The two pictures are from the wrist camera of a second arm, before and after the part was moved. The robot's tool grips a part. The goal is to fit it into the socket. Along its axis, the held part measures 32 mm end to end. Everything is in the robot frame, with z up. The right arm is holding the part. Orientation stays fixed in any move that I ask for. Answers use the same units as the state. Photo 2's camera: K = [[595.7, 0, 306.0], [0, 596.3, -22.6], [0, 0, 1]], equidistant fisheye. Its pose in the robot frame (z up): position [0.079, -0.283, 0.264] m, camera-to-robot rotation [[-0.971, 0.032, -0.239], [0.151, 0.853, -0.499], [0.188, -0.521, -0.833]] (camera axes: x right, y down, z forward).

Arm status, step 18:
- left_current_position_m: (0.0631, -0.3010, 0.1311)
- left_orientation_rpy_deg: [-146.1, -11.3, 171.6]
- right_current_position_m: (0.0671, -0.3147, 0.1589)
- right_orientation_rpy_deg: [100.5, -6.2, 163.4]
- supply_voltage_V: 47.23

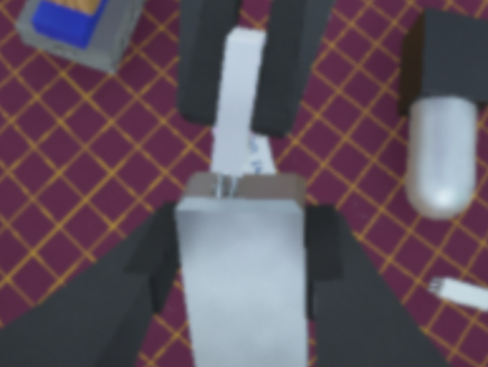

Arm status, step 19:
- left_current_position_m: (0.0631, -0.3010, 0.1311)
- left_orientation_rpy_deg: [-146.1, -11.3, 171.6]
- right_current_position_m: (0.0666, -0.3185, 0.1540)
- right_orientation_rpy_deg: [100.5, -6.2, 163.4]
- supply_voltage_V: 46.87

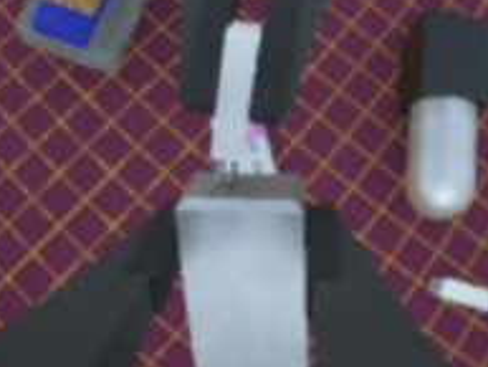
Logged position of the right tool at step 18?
(0.0671, -0.3147, 0.1589)
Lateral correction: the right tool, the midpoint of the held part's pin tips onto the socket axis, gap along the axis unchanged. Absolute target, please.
(0.0674, -0.3165, 0.1565)
